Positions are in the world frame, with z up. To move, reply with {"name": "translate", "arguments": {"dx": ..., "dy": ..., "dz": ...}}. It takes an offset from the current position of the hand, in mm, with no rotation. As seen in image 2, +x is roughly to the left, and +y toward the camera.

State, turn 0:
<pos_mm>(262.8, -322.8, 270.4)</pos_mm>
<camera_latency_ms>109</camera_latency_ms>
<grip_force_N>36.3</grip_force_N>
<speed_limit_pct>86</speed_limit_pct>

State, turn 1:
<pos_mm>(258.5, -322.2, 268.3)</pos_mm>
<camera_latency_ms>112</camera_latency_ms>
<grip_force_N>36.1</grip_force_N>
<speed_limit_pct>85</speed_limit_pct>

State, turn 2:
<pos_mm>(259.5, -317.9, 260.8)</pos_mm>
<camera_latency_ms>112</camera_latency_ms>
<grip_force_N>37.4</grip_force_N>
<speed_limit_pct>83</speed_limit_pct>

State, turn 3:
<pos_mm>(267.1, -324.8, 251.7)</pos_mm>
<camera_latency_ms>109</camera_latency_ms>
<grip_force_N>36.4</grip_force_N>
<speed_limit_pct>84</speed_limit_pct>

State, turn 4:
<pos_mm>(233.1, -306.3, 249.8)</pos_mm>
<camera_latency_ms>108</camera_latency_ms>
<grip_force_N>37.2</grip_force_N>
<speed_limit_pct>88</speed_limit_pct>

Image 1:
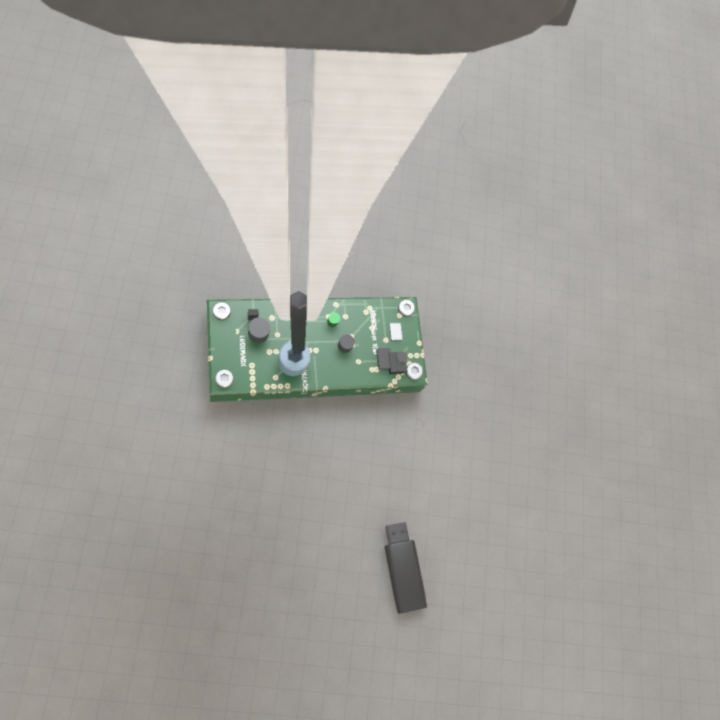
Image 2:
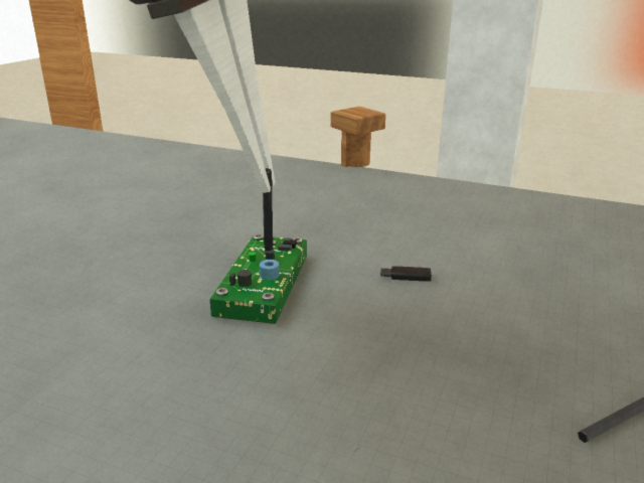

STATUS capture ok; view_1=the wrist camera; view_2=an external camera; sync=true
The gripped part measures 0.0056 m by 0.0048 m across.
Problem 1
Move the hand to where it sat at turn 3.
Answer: {"name": "translate", "arguments": {"dx": 34.0, "dy": -18.5, "dz": 1.9}}
